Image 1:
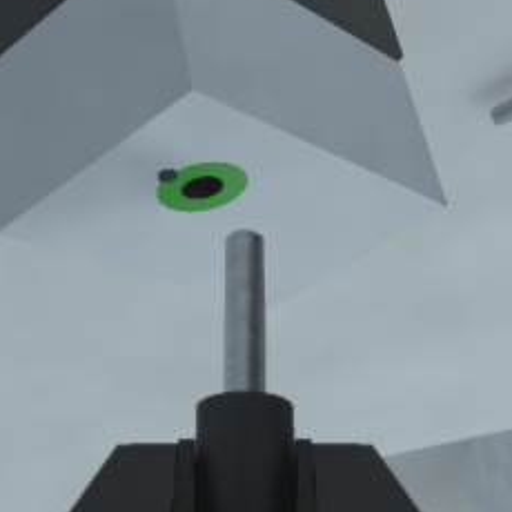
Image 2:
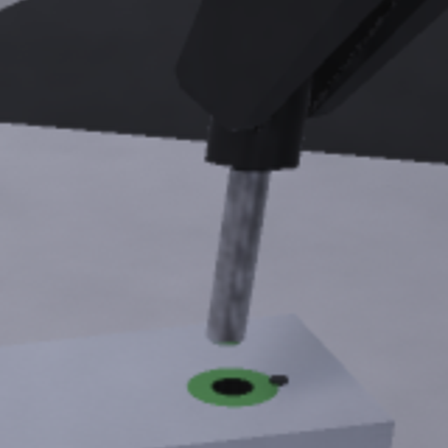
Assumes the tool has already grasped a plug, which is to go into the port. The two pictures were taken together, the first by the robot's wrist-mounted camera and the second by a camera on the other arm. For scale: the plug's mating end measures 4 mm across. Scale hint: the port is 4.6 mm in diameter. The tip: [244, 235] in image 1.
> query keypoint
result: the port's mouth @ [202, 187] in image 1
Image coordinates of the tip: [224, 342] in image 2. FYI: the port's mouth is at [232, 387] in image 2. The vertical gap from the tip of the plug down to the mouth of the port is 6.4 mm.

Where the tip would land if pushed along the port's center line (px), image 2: [220, 399]

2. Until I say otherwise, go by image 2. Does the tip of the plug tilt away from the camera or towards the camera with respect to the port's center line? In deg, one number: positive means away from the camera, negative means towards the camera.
-10

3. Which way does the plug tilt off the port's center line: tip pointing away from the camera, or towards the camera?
Towards
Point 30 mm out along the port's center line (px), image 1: [259, 471]

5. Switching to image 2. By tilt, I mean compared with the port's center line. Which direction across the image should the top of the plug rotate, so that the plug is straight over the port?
Left

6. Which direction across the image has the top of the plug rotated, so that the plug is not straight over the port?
Right
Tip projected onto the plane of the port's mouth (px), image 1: [233, 181]
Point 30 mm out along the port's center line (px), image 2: [252, 102]
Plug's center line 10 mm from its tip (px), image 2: [238, 245]
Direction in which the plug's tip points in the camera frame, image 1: [0.00, -0.83, 0.55]
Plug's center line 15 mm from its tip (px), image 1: [244, 377]
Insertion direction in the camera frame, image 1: [-0.19, -0.82, 0.54]

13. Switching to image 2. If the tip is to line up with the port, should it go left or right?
Right

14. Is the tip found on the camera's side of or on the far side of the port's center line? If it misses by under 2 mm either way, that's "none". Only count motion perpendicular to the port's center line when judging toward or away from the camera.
Camera's side

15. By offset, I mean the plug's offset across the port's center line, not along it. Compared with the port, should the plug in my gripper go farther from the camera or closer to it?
It should go farther from the camera.

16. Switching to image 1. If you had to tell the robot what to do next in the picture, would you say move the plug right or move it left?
I'd say move it left.

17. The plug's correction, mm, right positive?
-3.2 mm
